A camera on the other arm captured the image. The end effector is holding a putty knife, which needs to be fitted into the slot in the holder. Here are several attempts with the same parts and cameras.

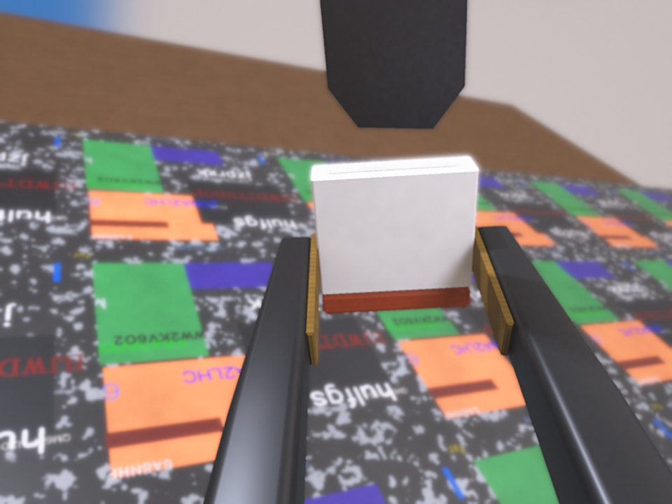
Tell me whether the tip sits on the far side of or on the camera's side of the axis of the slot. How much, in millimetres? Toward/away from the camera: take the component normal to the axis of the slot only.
Camera's side, 6.3 mm
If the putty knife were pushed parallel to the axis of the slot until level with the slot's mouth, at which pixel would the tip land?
(395, 178)
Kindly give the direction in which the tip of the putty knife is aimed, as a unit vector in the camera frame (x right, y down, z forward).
[0.09, 0.87, 0.48]

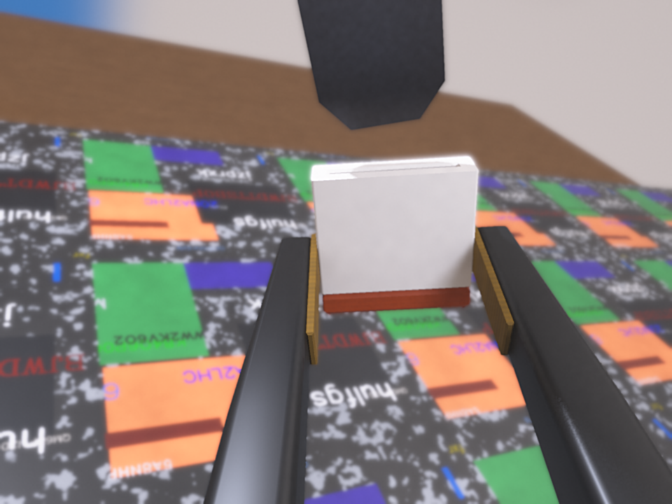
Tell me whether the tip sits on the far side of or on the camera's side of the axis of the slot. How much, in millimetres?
Far side, 5.4 mm
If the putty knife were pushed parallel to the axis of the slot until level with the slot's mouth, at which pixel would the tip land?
(386, 160)
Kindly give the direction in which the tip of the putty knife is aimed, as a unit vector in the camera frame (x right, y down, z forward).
[0.17, 0.74, 0.65]

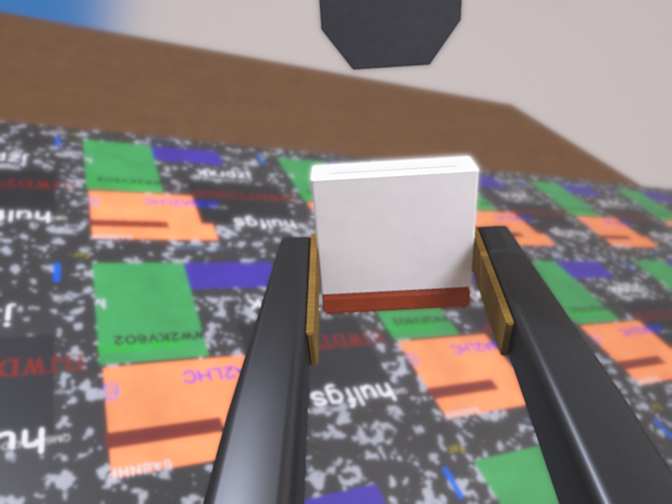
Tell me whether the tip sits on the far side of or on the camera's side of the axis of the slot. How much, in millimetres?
0.0 mm
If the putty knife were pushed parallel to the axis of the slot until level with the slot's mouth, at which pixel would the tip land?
(392, 168)
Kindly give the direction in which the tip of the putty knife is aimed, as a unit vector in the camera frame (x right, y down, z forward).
[0.06, 0.88, 0.47]

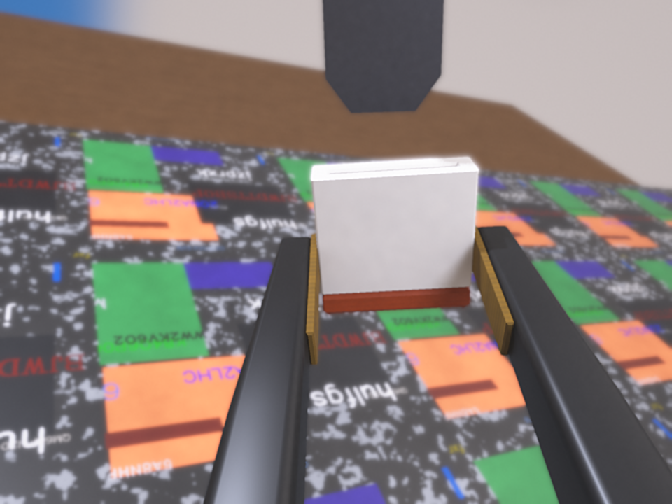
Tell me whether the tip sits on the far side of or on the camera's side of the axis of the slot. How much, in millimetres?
Far side, 15.7 mm
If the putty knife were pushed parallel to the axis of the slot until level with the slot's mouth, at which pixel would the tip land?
(383, 146)
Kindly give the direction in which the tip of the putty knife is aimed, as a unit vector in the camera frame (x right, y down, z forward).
[0.03, 0.94, 0.35]

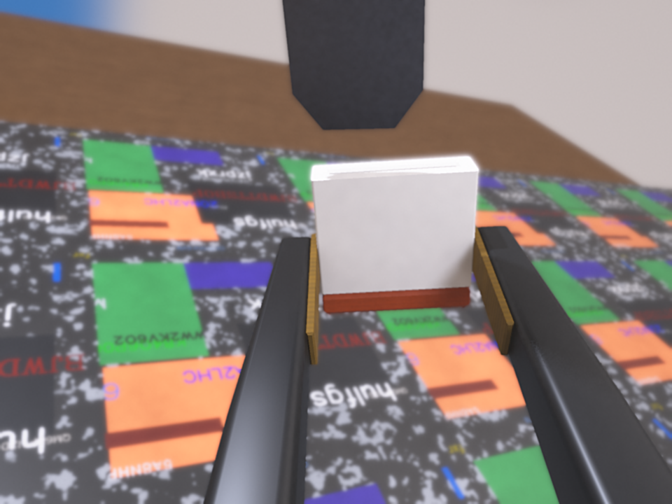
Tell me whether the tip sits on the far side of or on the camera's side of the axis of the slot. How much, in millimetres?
Far side, 0.1 mm
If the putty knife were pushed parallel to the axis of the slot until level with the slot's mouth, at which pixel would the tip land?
(360, 169)
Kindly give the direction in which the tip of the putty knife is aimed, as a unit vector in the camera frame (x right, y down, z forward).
[0.07, 0.85, 0.52]

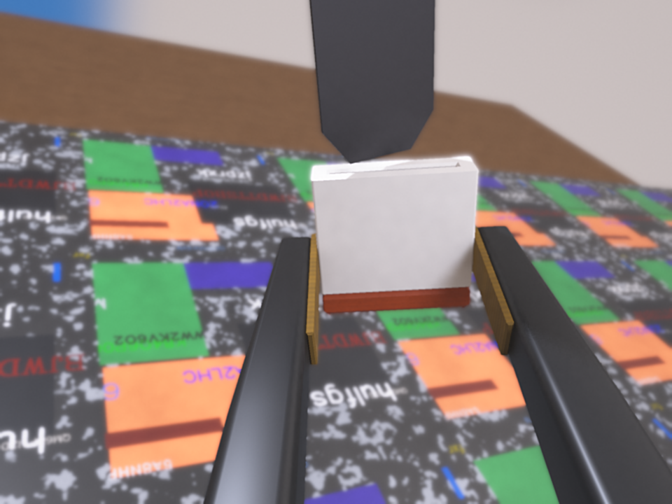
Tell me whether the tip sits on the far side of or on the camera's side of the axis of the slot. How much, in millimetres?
Far side, 1.7 mm
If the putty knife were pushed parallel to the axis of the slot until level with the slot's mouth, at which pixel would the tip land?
(381, 166)
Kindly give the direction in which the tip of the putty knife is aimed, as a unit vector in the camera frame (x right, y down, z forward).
[0.08, 0.87, 0.49]

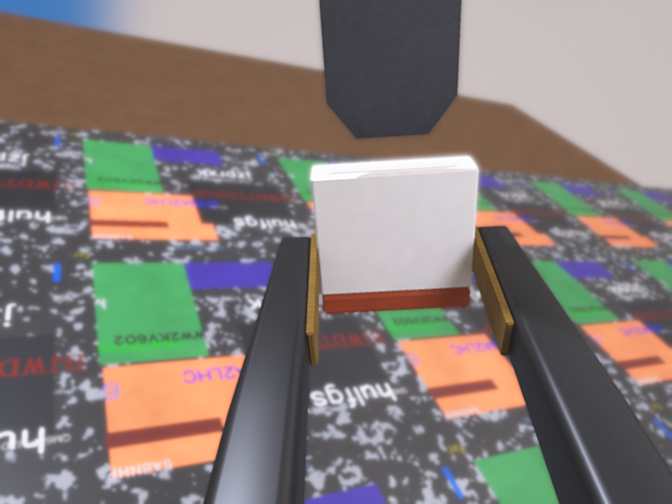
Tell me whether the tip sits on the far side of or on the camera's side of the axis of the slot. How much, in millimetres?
0.0 mm
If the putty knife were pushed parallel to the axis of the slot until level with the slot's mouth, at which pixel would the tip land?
(392, 168)
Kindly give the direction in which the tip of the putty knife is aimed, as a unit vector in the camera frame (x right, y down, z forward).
[0.06, 0.88, 0.47]

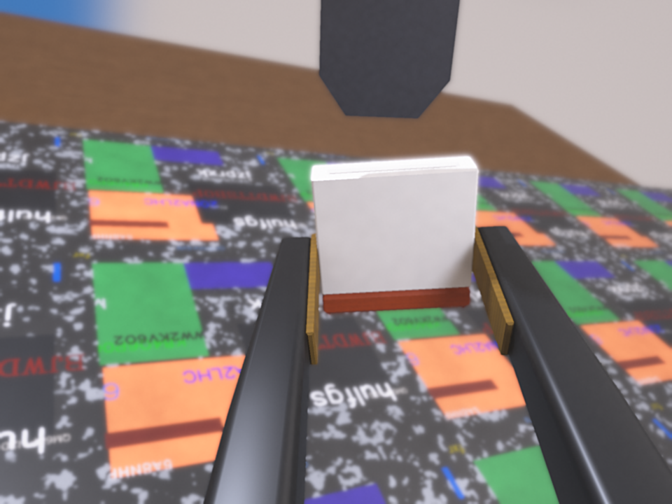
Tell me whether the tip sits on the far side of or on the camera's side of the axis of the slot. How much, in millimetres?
Far side, 0.7 mm
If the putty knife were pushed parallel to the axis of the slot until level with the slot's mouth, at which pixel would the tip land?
(382, 167)
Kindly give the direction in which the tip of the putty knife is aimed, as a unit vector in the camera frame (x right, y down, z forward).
[-0.04, 0.91, 0.41]
